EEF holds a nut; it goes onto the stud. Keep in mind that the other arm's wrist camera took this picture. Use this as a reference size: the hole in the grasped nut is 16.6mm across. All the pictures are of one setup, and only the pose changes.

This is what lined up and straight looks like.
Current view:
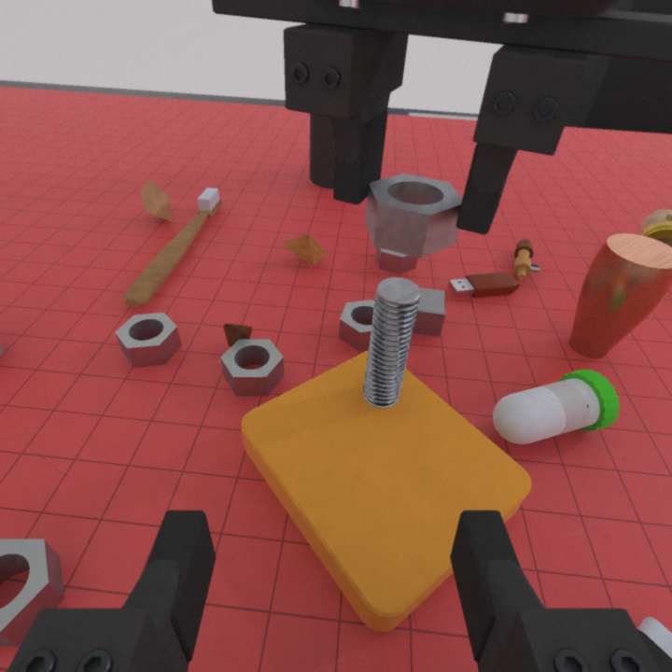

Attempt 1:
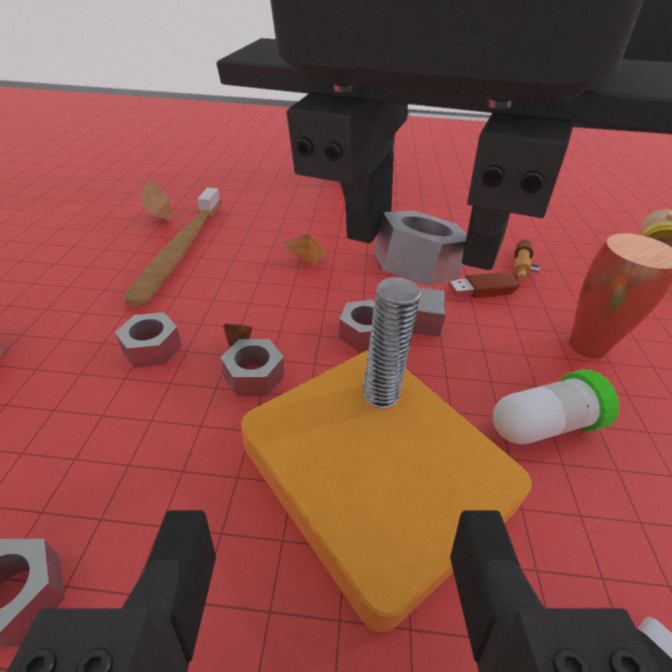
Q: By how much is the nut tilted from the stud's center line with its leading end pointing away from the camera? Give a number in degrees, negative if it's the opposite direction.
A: -10.2

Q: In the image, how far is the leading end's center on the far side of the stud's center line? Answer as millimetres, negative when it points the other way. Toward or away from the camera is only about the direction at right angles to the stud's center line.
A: -1

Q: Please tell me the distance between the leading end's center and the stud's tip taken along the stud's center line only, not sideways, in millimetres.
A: 11 mm

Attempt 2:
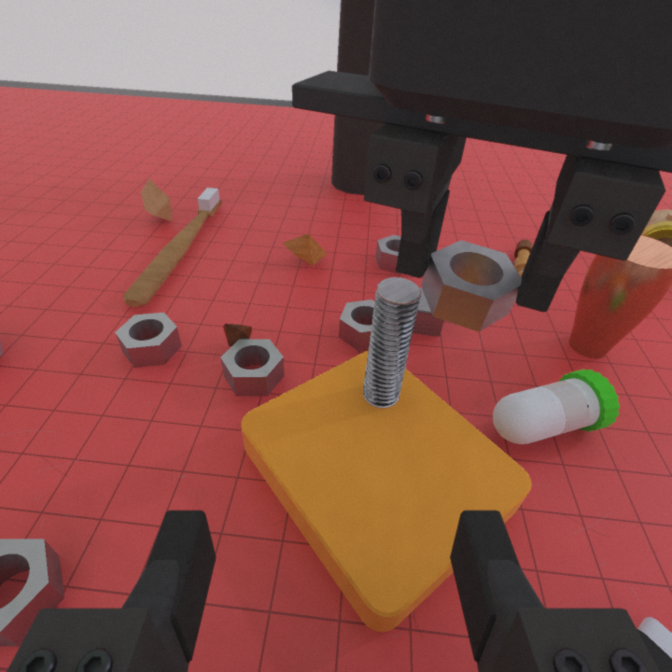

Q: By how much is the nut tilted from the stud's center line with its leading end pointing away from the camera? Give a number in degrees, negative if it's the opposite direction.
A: 4.6

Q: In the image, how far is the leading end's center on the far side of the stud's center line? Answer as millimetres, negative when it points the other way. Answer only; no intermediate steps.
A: -2

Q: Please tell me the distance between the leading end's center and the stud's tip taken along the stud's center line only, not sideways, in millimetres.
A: 2 mm

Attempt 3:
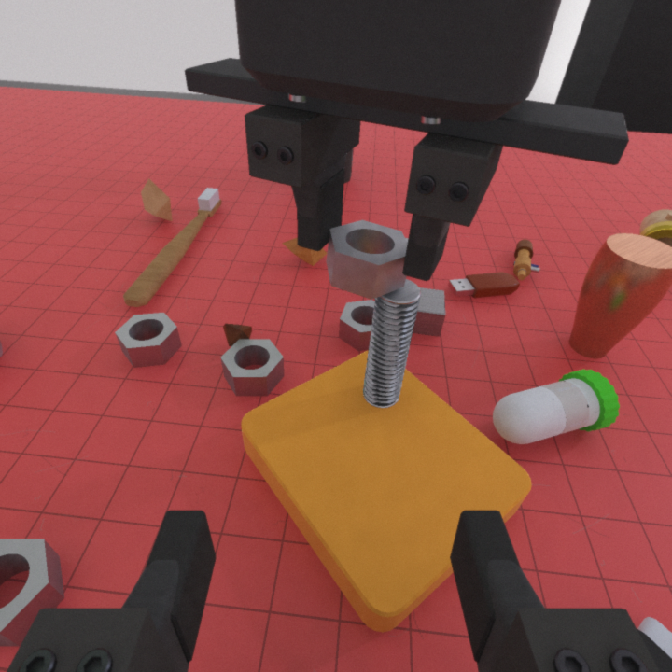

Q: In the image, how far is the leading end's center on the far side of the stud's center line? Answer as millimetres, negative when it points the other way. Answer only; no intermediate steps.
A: 4

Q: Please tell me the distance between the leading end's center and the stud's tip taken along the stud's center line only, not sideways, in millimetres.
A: 2 mm
